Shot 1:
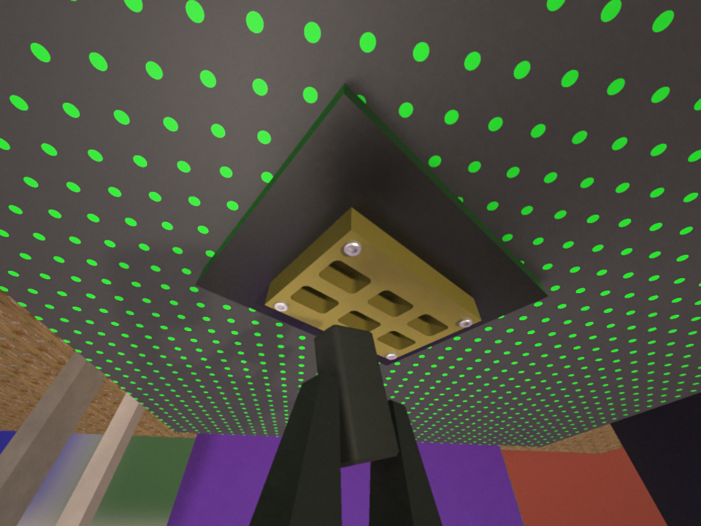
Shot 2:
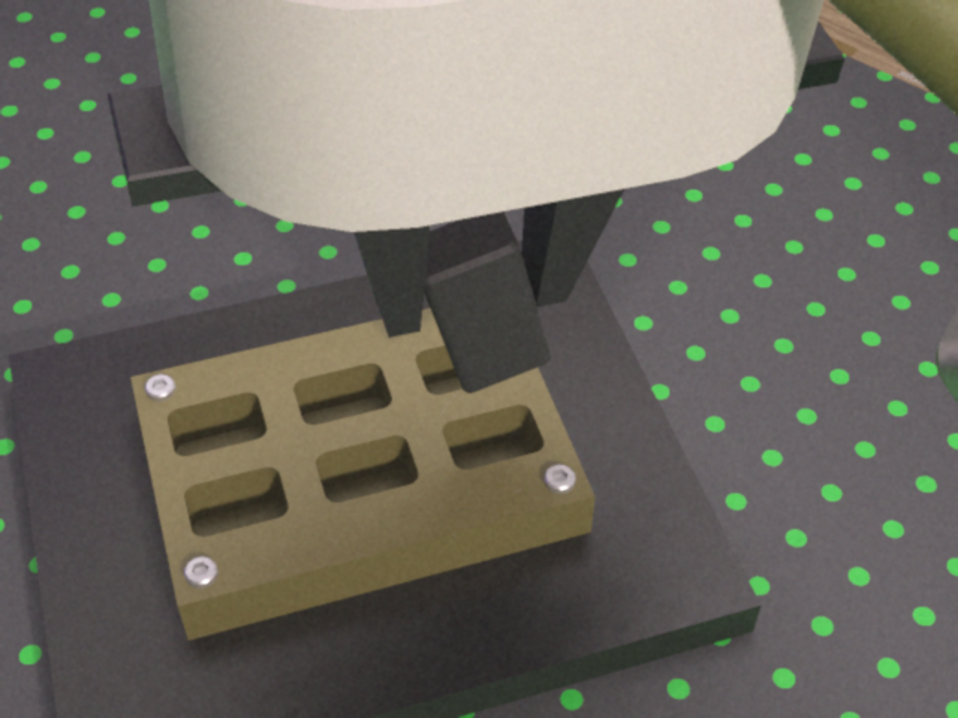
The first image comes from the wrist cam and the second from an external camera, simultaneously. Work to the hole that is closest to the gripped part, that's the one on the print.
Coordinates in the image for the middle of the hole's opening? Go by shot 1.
(345, 278)

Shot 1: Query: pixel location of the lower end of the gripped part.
(343, 333)

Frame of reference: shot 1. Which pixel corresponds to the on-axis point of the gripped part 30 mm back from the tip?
(360, 438)

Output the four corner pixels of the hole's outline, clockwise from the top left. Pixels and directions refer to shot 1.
(316, 275), (336, 258), (373, 280), (352, 295)

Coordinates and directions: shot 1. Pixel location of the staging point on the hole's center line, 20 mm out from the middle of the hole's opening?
(344, 321)

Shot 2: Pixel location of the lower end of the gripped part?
(500, 358)

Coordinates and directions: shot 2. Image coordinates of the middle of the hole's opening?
(493, 436)

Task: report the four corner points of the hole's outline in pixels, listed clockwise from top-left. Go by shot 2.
(439, 424), (527, 402), (547, 449), (457, 472)

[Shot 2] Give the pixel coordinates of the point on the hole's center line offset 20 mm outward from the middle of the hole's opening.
(494, 374)

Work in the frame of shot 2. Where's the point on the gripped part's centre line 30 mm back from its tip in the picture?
(467, 261)

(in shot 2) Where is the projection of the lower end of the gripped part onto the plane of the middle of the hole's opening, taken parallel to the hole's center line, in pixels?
(499, 438)

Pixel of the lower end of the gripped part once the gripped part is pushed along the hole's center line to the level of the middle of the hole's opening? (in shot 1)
(344, 275)

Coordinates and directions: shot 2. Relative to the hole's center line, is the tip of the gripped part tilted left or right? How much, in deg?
right, 12 deg

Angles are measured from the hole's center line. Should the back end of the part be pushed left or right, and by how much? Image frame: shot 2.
Right, 12°

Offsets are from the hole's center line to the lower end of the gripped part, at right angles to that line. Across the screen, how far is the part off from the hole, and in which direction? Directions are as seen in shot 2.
1.2 mm to the right

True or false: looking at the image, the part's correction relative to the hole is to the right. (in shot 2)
False

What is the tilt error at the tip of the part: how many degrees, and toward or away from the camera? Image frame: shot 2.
5° away from the camera

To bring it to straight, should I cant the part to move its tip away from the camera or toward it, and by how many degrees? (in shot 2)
Tip toward the camera, 5°
